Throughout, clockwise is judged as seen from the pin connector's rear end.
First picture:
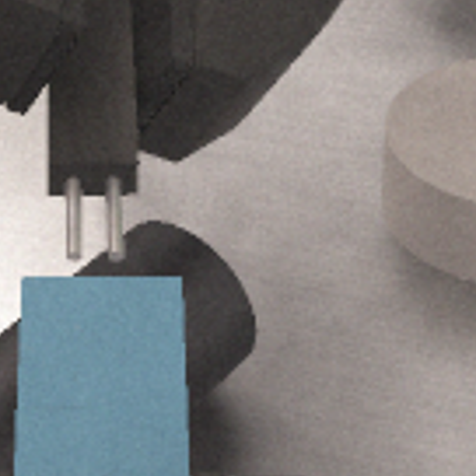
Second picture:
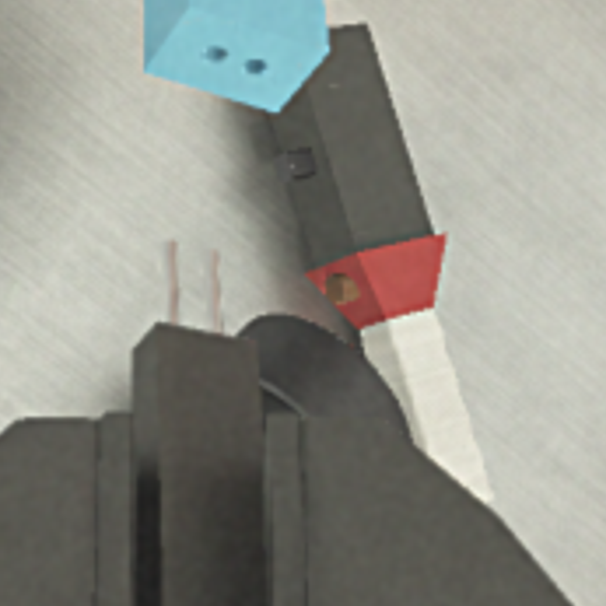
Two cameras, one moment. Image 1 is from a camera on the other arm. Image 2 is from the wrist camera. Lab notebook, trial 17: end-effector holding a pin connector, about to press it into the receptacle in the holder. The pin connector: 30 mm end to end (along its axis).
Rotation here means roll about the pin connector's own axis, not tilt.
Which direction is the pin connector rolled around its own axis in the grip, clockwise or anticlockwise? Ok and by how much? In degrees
clockwise, 25°
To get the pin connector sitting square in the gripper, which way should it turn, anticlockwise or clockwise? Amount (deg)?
anticlockwise, 25°
